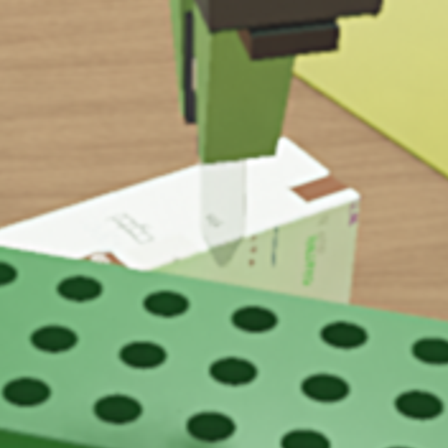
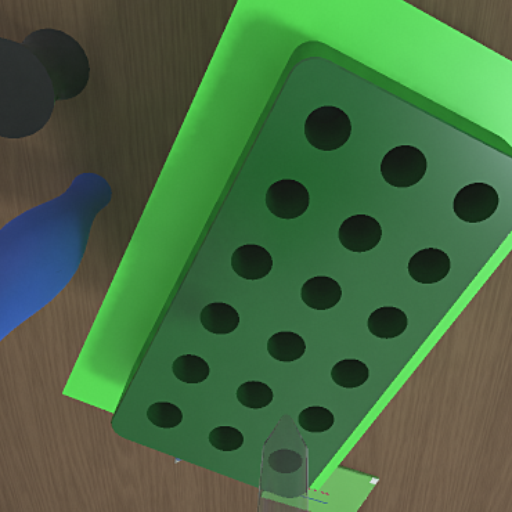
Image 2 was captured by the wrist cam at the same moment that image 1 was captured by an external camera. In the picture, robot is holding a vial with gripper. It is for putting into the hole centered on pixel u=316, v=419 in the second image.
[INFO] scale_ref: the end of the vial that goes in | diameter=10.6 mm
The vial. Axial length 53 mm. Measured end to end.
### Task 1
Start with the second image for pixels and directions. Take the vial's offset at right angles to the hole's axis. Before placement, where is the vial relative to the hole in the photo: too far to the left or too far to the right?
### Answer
It's too far to the left.
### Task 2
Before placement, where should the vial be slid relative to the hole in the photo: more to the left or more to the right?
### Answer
It should be slid more to the right.
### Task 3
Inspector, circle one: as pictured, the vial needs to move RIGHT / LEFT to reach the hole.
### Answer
Right
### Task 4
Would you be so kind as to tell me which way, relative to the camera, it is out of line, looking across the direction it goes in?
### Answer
Toward the camera
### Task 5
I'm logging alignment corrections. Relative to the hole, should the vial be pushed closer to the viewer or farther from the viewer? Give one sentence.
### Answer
It should be pushed farther from the viewer.
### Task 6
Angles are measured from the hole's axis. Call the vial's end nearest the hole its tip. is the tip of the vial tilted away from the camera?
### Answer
yes
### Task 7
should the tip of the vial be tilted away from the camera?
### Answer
no
